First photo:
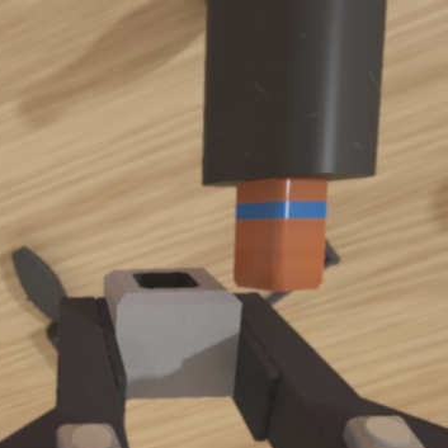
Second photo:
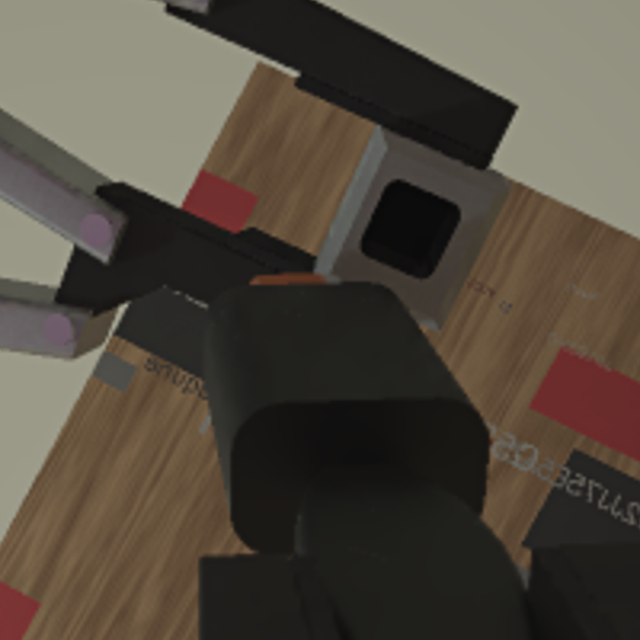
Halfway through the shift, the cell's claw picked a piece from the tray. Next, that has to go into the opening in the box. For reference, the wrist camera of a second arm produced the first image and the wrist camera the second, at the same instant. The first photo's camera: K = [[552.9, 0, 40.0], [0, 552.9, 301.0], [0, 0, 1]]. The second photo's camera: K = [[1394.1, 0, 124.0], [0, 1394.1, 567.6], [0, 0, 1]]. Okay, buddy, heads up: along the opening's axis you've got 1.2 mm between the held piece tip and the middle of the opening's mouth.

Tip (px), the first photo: (276, 287)
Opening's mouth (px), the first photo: (164, 280)
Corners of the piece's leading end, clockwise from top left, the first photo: (233, 286), (275, 283), (322, 288), (277, 291)
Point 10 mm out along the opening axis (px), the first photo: (167, 223)
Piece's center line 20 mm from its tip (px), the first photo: (282, 158)
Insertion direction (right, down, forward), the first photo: [0.03, 0.95, 0.31]
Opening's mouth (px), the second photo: (409, 230)
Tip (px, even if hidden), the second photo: (287, 310)
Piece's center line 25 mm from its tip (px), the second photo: (312, 371)
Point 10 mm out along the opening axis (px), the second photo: (412, 241)
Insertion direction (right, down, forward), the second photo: [0.16, -0.36, 0.92]
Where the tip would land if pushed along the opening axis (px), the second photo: (287, 308)
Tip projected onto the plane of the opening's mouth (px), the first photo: (275, 294)

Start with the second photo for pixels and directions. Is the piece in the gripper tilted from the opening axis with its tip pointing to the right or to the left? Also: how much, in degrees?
9.7° left

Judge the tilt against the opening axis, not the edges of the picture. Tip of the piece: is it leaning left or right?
Left.

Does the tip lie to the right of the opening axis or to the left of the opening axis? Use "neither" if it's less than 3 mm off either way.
Left

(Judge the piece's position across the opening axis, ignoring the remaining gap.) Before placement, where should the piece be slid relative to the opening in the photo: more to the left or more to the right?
It should be slid more to the right.

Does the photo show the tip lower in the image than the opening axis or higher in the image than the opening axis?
Lower

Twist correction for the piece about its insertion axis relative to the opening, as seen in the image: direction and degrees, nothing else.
clockwise 23.0°

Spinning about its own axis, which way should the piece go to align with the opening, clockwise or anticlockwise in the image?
It should go clockwise.

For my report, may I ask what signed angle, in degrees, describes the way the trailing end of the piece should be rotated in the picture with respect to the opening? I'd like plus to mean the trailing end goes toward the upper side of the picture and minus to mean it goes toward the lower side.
+4.9°

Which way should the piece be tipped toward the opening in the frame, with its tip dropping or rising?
dropping

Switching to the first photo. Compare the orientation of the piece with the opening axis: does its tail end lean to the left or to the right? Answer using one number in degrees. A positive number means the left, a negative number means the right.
+2.5

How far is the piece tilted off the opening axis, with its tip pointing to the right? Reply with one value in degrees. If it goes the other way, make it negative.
+2.5
